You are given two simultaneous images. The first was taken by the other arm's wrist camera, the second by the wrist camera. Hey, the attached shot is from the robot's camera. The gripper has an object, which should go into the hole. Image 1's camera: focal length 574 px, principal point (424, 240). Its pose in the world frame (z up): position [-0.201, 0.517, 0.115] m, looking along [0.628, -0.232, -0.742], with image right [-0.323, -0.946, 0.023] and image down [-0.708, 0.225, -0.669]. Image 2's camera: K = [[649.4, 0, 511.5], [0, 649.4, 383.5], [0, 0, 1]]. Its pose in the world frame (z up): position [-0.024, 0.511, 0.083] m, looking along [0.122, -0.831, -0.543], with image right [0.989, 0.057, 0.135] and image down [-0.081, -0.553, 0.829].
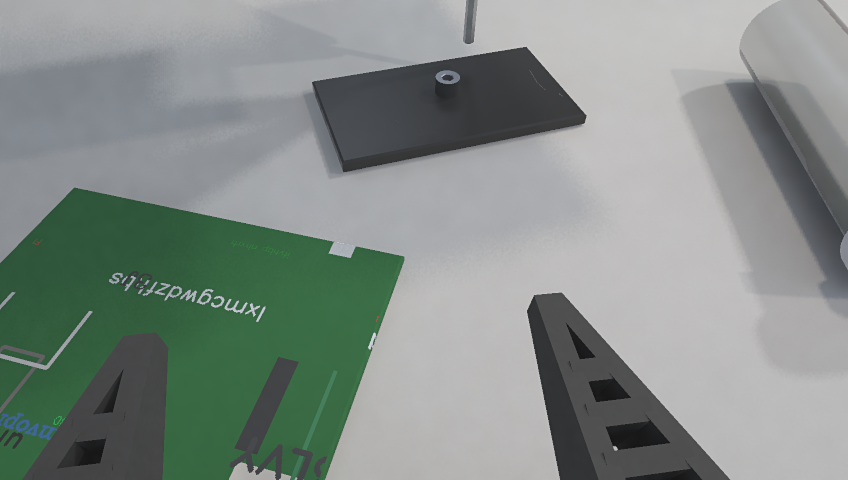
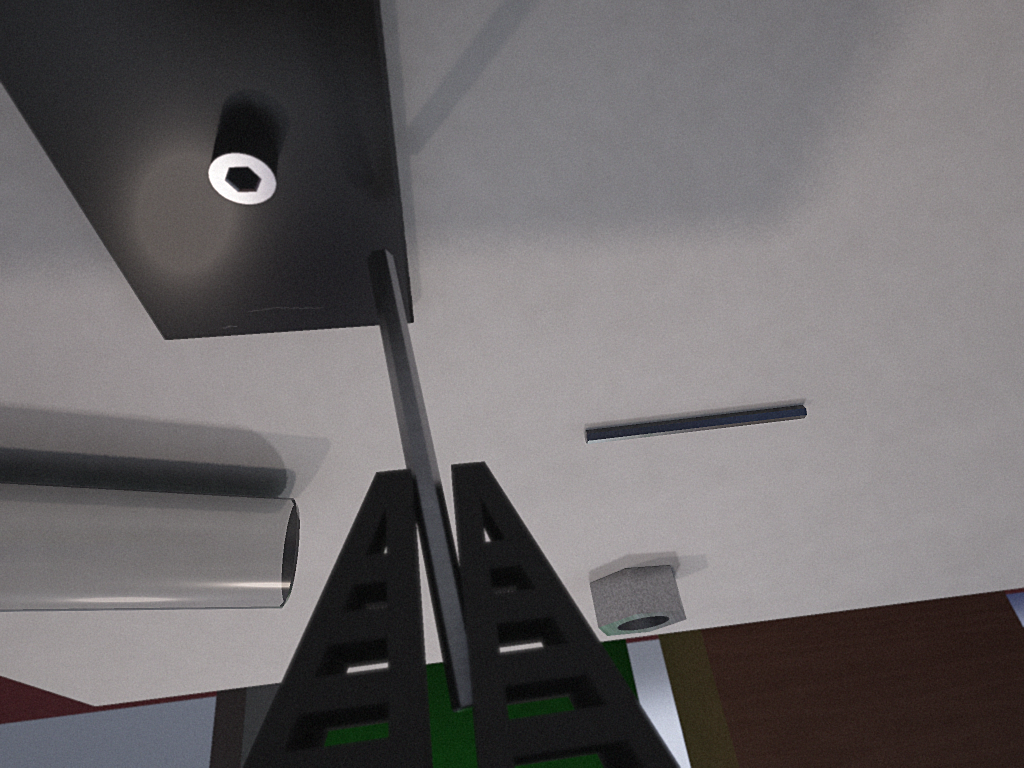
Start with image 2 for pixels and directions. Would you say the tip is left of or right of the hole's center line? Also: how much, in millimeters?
Right, 18.6 mm
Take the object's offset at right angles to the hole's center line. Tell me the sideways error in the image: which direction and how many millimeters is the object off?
Right, 18.6 mm
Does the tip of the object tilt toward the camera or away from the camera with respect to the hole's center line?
Toward
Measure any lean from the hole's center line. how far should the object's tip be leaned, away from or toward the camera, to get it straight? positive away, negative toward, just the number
+2°
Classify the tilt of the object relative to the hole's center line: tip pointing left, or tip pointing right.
Left
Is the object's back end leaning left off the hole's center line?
No
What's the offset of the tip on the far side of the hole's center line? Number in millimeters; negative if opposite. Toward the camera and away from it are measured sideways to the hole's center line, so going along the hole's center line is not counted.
9.8
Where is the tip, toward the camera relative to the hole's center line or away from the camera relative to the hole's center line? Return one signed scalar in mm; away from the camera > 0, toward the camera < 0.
9.8
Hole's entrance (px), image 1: (447, 77)
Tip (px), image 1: (468, 42)
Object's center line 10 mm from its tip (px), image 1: (470, 13)
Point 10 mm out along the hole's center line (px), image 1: (449, 49)
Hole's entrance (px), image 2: (243, 179)
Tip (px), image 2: (379, 256)
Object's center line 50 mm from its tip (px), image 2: (446, 587)
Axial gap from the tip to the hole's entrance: 1.8 mm
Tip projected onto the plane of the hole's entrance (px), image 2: (379, 248)
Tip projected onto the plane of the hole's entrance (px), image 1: (467, 46)
